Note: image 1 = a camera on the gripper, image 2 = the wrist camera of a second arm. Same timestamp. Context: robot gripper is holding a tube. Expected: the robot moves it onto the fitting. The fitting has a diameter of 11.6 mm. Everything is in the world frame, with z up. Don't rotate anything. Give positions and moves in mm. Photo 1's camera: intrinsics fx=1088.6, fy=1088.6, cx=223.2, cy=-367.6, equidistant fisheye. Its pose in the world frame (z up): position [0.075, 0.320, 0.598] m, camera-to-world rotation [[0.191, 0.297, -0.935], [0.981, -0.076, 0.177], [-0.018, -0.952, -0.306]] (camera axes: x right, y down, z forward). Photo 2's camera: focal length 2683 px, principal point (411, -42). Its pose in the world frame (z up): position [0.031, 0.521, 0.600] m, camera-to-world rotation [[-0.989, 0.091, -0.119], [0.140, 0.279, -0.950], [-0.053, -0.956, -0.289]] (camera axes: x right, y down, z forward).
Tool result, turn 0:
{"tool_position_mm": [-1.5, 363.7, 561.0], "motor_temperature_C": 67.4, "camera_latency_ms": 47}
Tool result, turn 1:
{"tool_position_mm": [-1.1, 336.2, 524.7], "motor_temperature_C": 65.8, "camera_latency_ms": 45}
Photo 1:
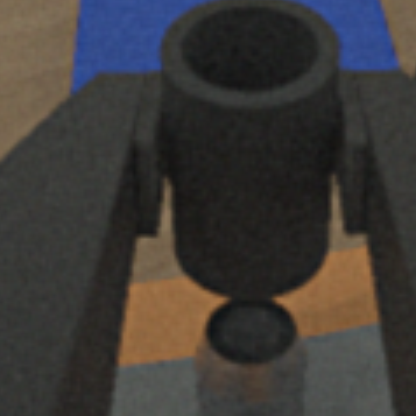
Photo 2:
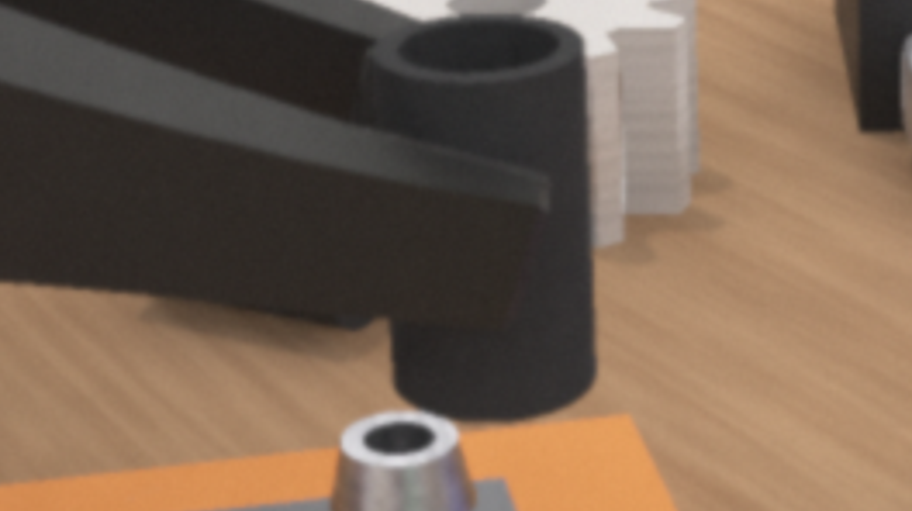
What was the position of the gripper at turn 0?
[-1.5, 363.7, 561.0]
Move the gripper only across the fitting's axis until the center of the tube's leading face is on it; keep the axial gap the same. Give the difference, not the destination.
[7.4, -1.7, 0.0]
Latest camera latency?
45 ms
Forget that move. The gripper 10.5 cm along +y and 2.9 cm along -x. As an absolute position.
[-30.1, 441.2, 524.7]
